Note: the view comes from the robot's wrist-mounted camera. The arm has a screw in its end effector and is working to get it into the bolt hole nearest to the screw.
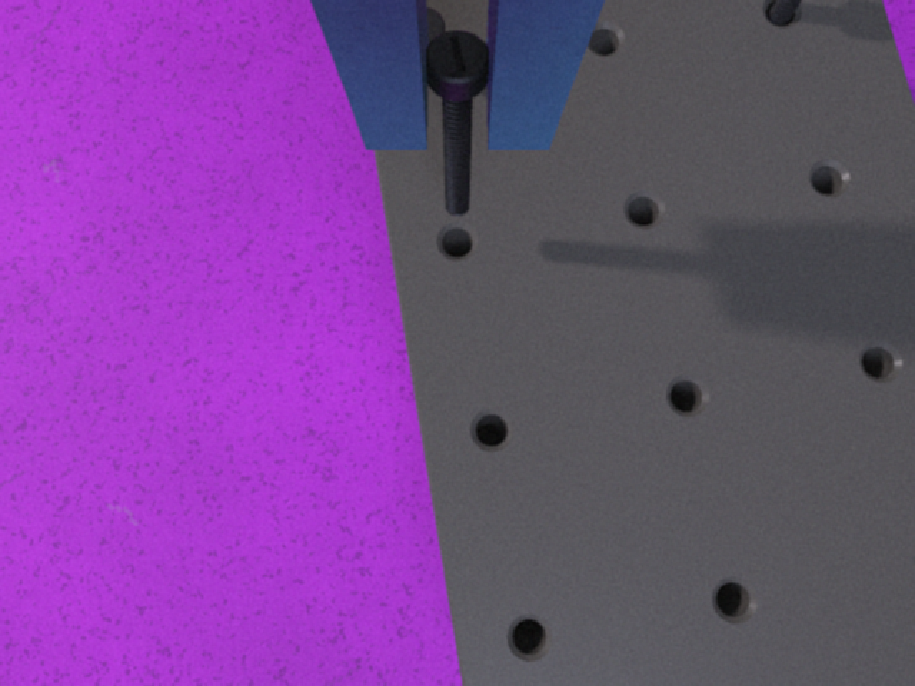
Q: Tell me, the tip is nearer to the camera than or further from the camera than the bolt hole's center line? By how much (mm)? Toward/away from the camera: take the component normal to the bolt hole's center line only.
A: 1.3 mm further
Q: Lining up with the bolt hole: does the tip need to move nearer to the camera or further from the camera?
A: Nearer
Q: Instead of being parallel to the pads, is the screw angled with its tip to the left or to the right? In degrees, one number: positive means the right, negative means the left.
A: 0
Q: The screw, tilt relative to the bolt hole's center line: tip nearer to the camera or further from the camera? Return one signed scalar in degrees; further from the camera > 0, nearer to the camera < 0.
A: -9
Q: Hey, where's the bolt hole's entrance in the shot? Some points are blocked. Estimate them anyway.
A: (457, 241)
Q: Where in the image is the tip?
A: (457, 206)
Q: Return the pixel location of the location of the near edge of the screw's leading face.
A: (457, 217)
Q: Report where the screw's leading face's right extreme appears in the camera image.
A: (469, 206)
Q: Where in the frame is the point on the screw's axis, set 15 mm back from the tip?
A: (457, 132)
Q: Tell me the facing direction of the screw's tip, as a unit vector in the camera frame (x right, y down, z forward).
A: [0.00, 0.33, 0.94]
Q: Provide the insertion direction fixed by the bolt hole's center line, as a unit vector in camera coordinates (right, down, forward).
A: [0.01, 0.18, 0.98]
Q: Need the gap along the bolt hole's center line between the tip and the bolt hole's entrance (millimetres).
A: 9.1
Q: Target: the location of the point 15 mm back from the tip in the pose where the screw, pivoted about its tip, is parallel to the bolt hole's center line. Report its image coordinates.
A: (456, 152)
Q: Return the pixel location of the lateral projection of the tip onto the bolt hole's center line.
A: (456, 217)
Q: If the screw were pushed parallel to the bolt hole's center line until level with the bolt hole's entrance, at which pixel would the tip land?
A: (457, 231)
